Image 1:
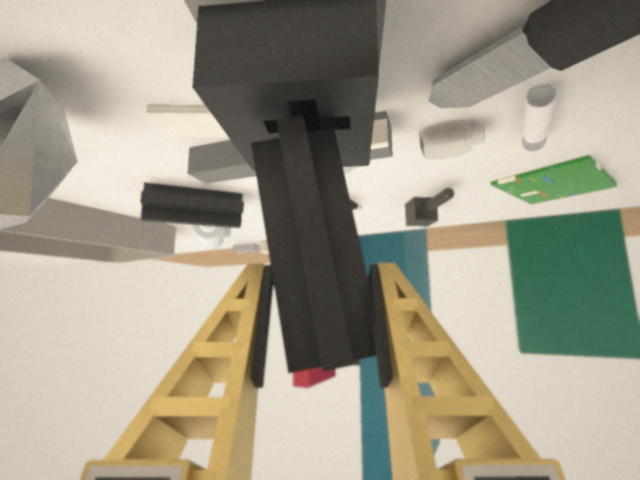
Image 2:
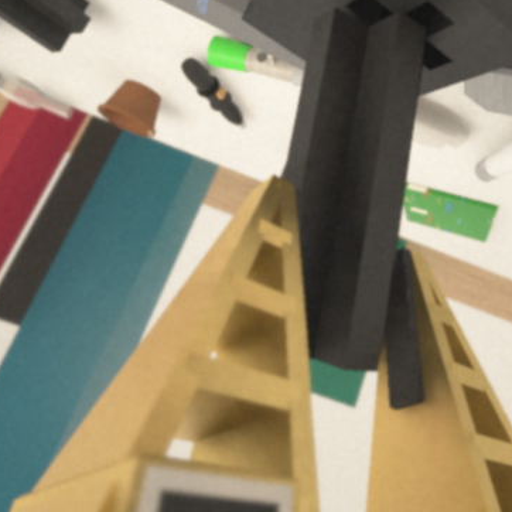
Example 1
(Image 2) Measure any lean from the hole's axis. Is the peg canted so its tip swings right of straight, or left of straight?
Left
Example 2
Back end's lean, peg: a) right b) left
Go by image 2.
a
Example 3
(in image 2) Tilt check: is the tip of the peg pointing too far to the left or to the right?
left
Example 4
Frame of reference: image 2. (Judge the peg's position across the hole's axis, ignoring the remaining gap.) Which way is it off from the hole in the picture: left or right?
Left
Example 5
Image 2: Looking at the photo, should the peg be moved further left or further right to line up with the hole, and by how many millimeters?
Further right, 5.7 mm
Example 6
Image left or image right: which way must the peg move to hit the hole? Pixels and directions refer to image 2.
Image right
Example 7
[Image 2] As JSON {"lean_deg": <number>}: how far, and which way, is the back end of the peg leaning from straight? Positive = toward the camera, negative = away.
{"lean_deg": -4}
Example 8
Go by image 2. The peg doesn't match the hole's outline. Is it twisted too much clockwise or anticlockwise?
clockwise
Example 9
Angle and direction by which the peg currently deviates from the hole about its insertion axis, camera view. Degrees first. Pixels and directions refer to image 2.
5° clockwise
